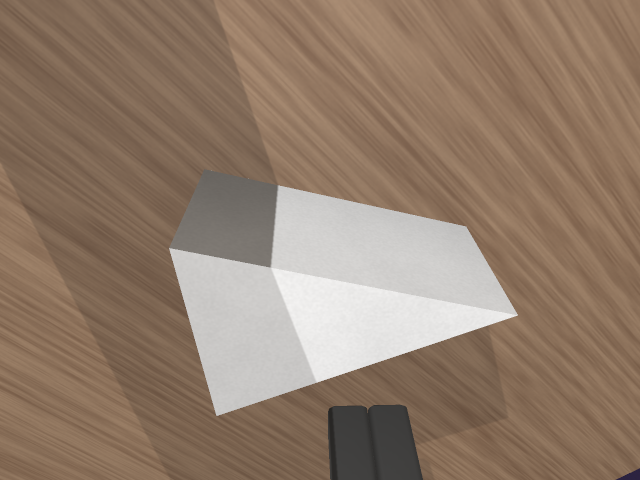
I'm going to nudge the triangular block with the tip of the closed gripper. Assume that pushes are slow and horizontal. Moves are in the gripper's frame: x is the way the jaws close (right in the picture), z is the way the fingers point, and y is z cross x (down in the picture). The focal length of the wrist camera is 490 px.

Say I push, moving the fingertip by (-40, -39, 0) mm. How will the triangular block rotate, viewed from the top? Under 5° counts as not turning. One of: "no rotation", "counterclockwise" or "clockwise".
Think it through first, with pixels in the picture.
The push goes from (366, 415) to (190, 297).
In the picture, it goes mostly left.
The center of mass is at (302, 280). Projected to the push's height, it's at (302, 311).
The push's line passes below the center of mass.
Pushing left, below the center of mass, turns it clockwise.
Answer: clockwise
